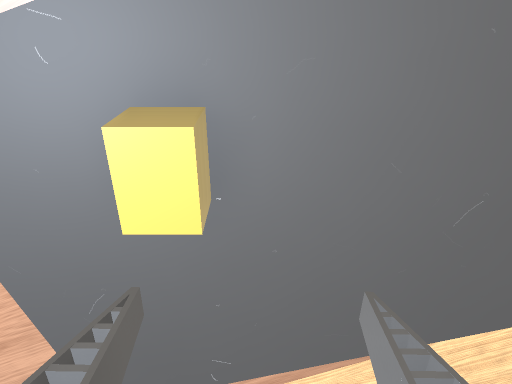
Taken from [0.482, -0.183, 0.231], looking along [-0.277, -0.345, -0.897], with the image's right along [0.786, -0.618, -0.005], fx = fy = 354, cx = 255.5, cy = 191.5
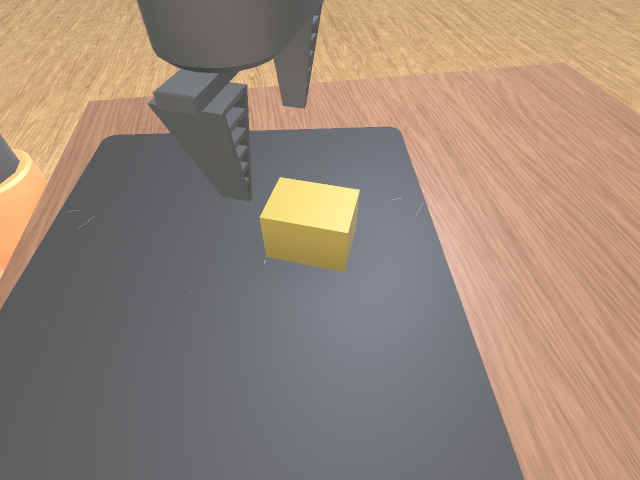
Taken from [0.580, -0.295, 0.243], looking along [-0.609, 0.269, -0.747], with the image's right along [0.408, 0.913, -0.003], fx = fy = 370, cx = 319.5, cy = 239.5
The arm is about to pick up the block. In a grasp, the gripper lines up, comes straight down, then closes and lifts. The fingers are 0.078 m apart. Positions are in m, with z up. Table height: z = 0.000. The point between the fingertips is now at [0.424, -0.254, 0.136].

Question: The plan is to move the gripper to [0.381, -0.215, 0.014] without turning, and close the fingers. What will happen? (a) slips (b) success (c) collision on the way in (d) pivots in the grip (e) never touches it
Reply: b

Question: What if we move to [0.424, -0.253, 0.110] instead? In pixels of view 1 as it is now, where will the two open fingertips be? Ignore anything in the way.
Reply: [158, 254] and [343, 258]

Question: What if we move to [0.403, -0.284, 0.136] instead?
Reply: [160, 371] and [354, 375]

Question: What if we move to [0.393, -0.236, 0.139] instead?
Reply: [41, 319] and [262, 323]

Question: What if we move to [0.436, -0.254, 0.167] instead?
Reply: [139, 363] and [430, 368]
